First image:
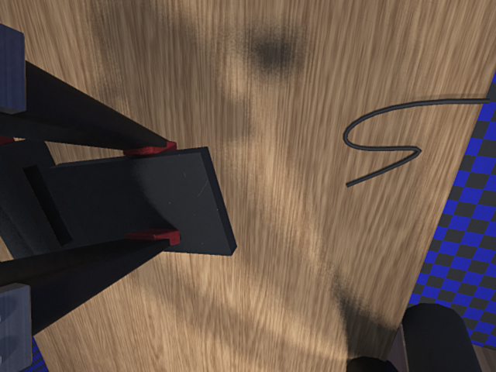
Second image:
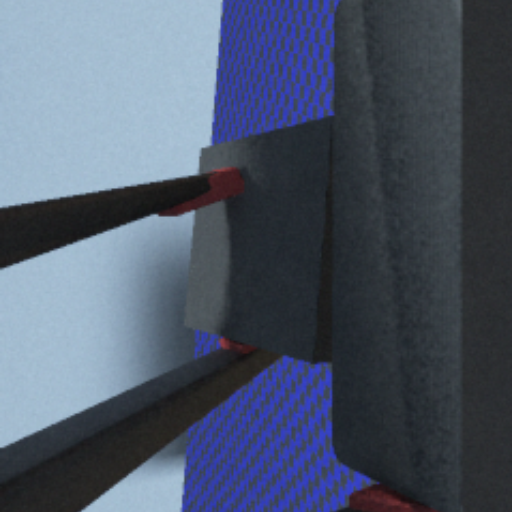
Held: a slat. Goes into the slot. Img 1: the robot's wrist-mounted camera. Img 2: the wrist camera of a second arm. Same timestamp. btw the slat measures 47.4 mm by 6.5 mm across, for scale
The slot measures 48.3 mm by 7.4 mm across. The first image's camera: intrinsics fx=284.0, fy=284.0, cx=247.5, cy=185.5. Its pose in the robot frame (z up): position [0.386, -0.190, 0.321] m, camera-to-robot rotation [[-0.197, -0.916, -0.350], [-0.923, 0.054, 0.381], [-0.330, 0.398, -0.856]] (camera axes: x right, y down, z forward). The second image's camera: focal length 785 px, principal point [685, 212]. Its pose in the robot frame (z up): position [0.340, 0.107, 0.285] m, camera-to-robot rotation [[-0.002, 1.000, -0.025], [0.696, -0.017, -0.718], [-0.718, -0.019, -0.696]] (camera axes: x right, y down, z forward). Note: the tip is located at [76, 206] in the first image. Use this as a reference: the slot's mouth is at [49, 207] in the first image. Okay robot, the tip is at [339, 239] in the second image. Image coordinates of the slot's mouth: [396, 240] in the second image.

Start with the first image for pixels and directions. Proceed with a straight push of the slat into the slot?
Not yet. Twist the slat 4.3° clockwise, as seen from its tail end. Then slide it straight in.
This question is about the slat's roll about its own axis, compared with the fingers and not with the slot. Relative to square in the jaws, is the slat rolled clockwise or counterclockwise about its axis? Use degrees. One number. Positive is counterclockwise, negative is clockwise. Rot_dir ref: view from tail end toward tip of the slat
27.4
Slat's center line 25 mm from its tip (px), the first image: [110, 206]
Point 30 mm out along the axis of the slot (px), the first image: [85, 206]
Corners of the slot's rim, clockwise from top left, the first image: [23, 168], [37, 164], [73, 240], [61, 247]
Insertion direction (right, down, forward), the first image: [-0.91, 0.04, 0.42]
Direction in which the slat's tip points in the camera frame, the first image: [-0.91, 0.04, 0.41]
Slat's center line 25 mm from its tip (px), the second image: [291, 238]
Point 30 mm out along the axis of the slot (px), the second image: [325, 239]
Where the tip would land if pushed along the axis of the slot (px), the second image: [395, 240]
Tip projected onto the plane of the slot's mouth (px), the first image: [49, 207]
